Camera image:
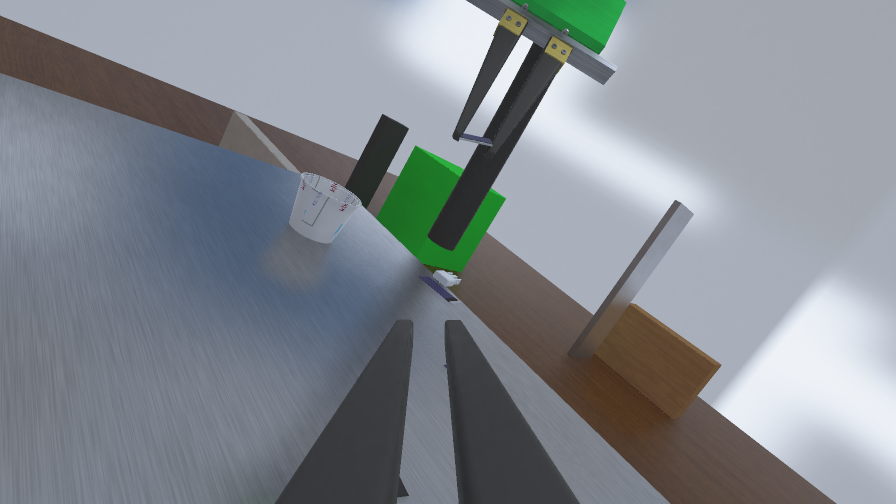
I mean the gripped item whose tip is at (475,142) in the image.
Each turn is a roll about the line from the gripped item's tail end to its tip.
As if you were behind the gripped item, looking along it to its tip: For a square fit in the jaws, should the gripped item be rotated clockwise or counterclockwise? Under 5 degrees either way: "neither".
counterclockwise
